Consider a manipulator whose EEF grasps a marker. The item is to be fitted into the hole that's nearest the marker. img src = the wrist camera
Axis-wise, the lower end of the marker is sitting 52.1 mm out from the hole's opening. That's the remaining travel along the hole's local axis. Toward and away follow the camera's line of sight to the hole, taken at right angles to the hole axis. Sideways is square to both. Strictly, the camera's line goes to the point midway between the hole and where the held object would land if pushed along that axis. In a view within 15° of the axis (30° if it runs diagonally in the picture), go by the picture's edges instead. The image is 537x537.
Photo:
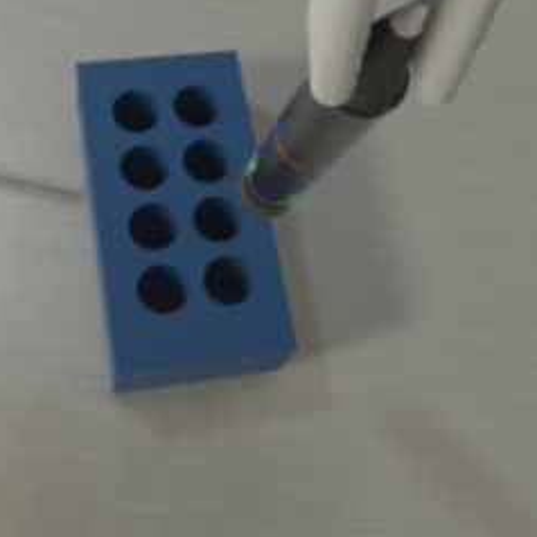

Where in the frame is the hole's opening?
(228, 280)

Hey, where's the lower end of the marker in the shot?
(265, 189)

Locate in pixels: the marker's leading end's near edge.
(255, 211)

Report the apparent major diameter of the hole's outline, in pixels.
52 px

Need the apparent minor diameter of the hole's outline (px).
49 px

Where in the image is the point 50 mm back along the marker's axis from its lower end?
(315, 130)

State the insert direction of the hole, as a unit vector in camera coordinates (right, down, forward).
[-0.13, 0.41, 0.90]

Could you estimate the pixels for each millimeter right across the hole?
3.8

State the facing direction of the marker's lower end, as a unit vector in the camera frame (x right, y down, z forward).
[-0.12, 0.21, 0.97]

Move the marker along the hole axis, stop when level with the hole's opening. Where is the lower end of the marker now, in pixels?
(232, 266)

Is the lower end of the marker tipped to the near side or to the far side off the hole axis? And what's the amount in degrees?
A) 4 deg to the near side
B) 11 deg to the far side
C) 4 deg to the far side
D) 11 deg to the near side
B

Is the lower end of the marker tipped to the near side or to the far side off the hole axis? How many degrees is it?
Far side, 11 deg

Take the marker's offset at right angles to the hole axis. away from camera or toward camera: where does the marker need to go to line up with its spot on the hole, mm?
toward camera, 4.0 mm
